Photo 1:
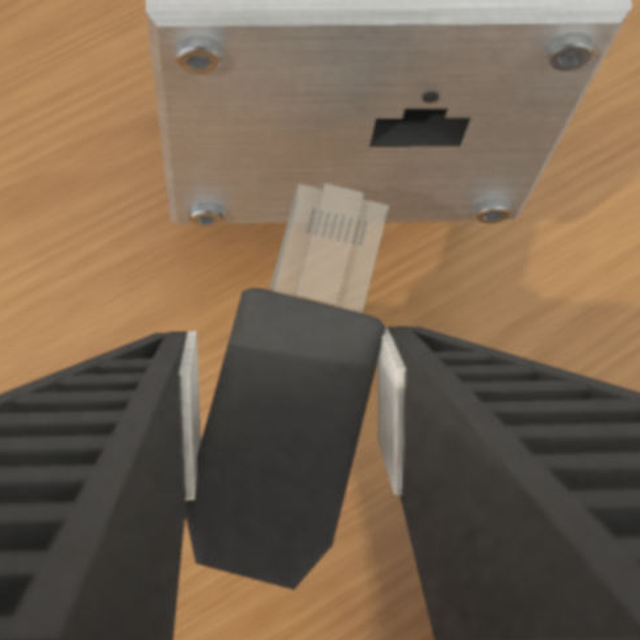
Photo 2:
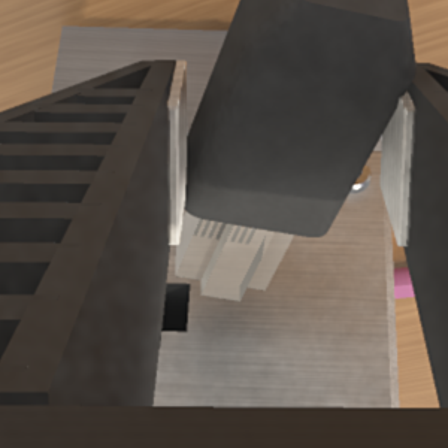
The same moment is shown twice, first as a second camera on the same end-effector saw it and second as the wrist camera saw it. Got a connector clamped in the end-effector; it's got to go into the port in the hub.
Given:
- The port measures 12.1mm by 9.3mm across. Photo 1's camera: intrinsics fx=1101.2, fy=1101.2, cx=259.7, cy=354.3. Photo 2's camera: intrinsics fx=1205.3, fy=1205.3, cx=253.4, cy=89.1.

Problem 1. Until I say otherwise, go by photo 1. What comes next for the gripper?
Swing the connector's back end 17° right and 5° to the near side, pivoting on its tip. Shift the connector 10 mm right. Then push it straight in.
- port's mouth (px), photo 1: [419, 132]
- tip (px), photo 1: [342, 202]
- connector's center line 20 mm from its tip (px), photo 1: [304, 351]
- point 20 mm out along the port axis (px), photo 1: [431, 275]
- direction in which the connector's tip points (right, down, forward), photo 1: [0.25, -0.95, 0.20]
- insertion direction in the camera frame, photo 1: [-0.03, -0.94, 0.33]
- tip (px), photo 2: [219, 262]
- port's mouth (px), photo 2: [143, 306]
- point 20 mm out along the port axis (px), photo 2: [132, 228]
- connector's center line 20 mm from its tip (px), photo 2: [266, 163]
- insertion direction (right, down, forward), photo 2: [-0.01, 0.60, 0.80]
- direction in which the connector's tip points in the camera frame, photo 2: [-0.29, 0.67, 0.68]
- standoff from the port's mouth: 9 mm
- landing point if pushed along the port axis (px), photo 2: [220, 295]
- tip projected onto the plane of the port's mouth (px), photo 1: [339, 141]

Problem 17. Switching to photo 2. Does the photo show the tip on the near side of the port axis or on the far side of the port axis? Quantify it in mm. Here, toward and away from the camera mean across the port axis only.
0 mm
